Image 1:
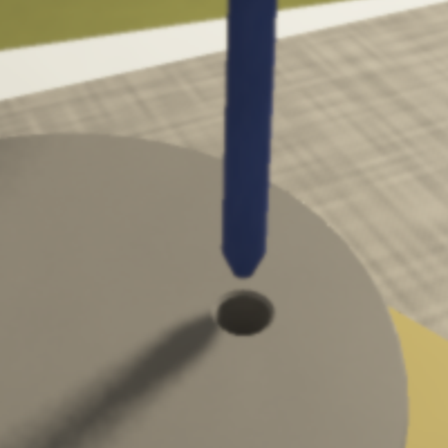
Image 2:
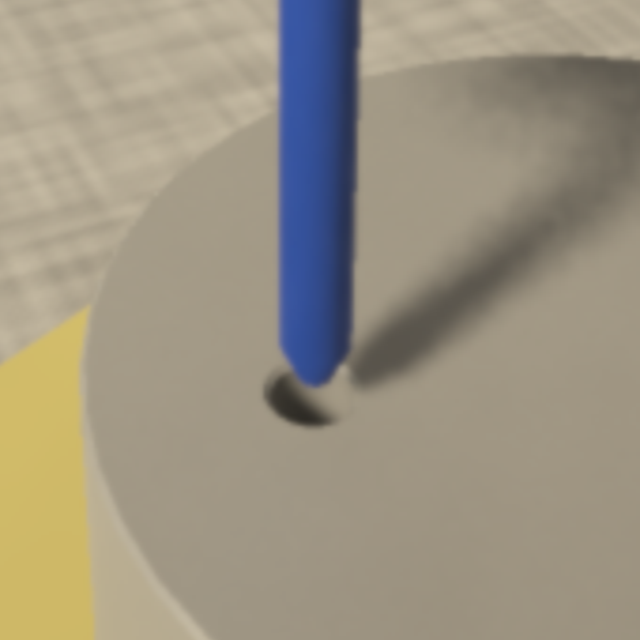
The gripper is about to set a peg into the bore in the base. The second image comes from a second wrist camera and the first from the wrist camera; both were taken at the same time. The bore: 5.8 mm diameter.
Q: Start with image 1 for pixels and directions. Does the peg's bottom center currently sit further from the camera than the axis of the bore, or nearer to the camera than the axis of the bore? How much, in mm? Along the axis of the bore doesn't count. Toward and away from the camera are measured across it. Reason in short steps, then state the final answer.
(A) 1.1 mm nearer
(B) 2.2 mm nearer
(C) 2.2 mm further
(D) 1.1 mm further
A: Image 1: bottom at [243, 271], bore at [243, 312]
Image 2: bottom at [315, 373], bore at [312, 390]
Let g be the gap along the axis, d the offset away from image 1's camera, and s the offset to the right in image 1
s ≈ -0.1 mm
In image 1 it looks 4.1 mm out along the axis: 0.72 g + 0.7 d = 4.1
In image 2 it looks 1.1 mm out along the axis: 0.73 g - 0.68 d = 1.1
Solving: g = 3.6 mm, d = 2.2 mm
Answer: C

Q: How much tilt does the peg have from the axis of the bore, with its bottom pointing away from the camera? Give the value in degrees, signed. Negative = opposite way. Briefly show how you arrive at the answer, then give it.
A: If it were straight, the peg would be seen about 48° from end-on
It's seen about 51° from end-on
Its upper end leans 51 - 48 = 3° further from the camera, so its bottom points nearer to the camera
Answer: -3
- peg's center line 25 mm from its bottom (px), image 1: [250, 61]
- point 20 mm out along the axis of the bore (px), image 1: [247, 155]
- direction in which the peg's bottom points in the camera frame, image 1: [-0.03, 0.92, 0.38]
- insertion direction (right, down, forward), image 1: [-0.02, 0.91, 0.42]
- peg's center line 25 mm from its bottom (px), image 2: [319, 56]
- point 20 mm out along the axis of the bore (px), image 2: [318, 145]
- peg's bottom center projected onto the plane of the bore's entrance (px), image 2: [314, 414]
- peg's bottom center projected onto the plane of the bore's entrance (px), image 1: [242, 297]
